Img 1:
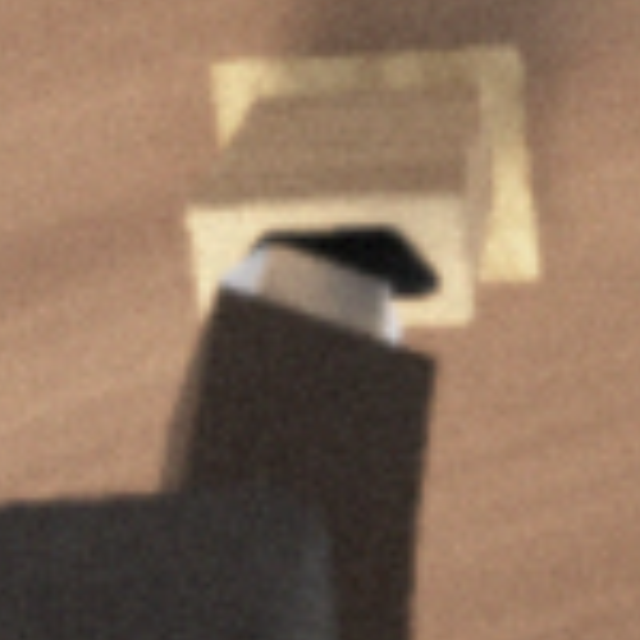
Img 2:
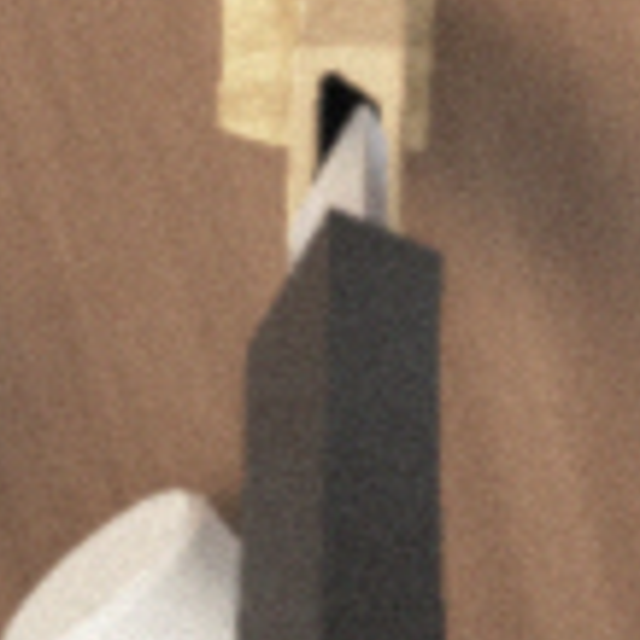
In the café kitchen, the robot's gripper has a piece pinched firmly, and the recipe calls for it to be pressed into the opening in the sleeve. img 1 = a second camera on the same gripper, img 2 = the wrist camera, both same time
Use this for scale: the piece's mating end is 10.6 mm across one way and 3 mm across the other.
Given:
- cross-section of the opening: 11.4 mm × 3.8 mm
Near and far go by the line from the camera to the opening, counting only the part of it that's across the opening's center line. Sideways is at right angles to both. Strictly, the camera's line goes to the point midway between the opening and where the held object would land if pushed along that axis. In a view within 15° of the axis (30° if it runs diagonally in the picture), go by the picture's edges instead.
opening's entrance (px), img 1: (331, 265)
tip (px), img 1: (319, 285)
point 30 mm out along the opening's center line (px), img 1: (253, 482)
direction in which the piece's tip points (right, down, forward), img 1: [-0.09, -0.37, 0.92]
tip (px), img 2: (346, 170)
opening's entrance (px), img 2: (347, 152)
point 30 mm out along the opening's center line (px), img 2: (334, 369)
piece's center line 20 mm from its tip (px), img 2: (343, 332)
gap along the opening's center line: 4 mm
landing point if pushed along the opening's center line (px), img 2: (347, 149)
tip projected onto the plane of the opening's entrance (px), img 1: (327, 265)
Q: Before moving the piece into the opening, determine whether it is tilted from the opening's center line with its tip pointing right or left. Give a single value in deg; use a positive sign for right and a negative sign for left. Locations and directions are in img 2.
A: -1
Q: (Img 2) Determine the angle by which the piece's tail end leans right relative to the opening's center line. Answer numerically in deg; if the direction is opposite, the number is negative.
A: 1
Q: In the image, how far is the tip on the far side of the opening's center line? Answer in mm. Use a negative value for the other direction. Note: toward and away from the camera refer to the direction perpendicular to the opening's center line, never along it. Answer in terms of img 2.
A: 0
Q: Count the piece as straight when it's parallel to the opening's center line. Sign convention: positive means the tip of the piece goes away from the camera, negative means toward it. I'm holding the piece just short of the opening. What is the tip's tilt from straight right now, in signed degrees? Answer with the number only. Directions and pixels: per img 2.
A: -4
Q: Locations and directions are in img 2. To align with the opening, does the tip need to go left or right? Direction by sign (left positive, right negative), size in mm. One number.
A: 0
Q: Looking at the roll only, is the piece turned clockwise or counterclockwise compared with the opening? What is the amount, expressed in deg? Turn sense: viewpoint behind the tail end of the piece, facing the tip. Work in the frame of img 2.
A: 25° clockwise
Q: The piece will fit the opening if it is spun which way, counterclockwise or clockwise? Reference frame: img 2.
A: counterclockwise
